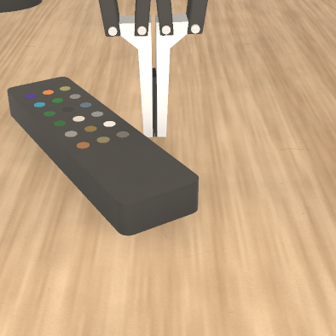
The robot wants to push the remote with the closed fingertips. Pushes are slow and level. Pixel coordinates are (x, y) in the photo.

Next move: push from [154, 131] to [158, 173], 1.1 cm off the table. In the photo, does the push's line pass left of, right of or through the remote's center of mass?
Right of it

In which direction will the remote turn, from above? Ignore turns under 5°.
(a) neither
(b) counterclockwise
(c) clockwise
c
